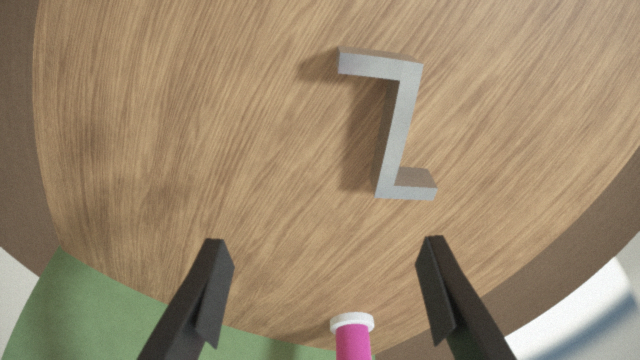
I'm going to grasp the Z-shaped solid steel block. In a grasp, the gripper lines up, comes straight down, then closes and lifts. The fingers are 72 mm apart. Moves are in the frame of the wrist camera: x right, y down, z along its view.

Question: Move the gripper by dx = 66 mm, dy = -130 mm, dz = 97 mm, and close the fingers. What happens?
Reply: A finger hits the Z-shaped solid steel block on the way in.

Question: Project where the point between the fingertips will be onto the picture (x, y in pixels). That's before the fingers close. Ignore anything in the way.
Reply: (405, 51)

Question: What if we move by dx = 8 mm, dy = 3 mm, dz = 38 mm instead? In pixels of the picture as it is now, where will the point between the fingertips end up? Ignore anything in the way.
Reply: (338, 241)

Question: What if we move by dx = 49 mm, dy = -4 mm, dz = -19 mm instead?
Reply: (473, 252)
